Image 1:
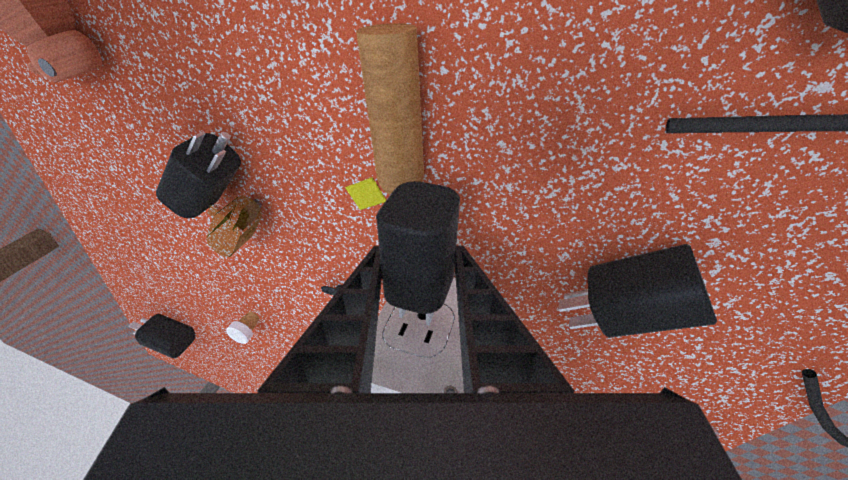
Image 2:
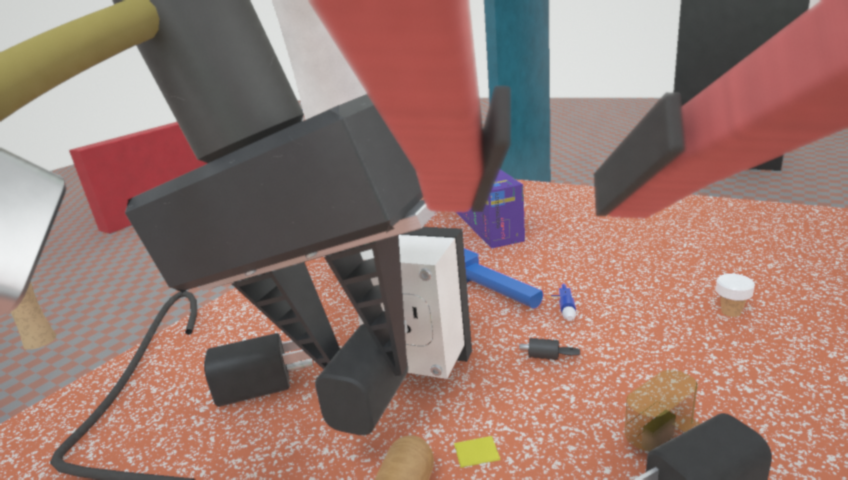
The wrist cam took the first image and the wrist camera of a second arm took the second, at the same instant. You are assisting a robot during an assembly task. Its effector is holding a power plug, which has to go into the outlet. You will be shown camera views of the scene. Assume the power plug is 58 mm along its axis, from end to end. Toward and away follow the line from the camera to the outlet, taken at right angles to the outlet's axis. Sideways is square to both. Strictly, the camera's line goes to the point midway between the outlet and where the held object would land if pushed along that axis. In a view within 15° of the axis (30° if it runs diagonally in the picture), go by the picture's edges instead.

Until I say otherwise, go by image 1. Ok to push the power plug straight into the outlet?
Yes. It's lined up and straight, so push it straight in.
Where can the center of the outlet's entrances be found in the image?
(419,324)
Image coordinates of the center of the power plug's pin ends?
(420,308)
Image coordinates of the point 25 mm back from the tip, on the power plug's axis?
(419,269)
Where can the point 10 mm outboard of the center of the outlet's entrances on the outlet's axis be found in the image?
(419,311)
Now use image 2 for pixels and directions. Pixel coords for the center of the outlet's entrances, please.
(405,319)
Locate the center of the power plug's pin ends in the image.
(395,332)
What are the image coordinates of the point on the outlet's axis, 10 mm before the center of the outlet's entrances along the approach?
(398,329)
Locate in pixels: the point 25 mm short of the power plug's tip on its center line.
(375,361)
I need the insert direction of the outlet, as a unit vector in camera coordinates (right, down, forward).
[0.35, -0.41, 0.84]
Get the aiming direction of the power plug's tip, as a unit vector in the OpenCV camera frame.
[0.35, -0.41, 0.84]
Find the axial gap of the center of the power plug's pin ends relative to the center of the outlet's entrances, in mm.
12.1 mm
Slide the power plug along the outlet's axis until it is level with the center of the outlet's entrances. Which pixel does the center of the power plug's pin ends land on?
(404,319)
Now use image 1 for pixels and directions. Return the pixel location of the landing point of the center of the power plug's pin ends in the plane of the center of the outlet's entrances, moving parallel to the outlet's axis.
(420,324)
